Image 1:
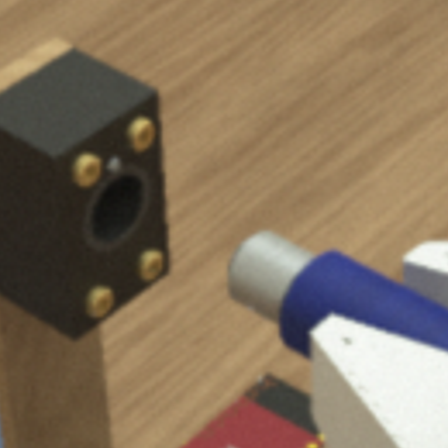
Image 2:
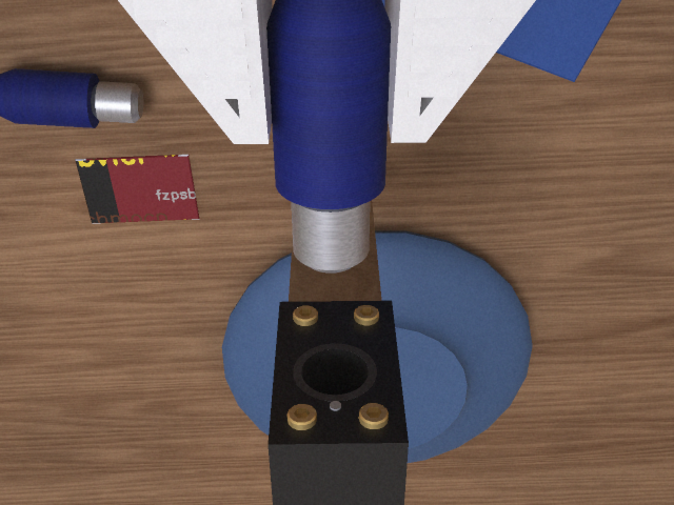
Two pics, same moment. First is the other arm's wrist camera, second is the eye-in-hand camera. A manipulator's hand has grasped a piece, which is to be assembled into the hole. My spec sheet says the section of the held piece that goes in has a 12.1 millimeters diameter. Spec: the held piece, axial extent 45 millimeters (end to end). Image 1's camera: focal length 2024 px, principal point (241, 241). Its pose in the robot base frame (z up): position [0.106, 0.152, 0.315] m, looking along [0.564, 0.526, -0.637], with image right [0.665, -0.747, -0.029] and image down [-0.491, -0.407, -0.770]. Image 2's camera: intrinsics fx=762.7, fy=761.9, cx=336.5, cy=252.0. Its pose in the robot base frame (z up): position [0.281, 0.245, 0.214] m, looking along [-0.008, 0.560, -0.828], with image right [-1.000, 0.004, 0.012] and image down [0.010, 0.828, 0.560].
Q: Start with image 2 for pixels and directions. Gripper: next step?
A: Move the piece 3.0 mm further from the camera. Then guide it straight in.
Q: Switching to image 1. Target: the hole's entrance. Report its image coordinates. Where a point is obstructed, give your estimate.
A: (117, 208)
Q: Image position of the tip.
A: (245, 262)
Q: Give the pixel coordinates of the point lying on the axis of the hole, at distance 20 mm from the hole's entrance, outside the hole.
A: (208, 259)
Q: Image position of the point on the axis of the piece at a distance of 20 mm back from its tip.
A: (345, 317)
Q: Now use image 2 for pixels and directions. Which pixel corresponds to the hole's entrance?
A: (335, 371)
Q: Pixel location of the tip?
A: (331, 257)
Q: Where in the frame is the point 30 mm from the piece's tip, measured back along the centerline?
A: (329, 79)
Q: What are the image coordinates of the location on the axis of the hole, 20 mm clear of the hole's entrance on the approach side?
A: (334, 283)
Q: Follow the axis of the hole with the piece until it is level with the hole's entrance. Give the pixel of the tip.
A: (332, 382)
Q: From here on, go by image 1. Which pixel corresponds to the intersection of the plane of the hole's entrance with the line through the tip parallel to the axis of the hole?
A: (118, 192)
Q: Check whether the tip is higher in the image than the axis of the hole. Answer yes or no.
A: yes
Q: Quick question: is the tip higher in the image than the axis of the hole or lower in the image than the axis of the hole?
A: higher
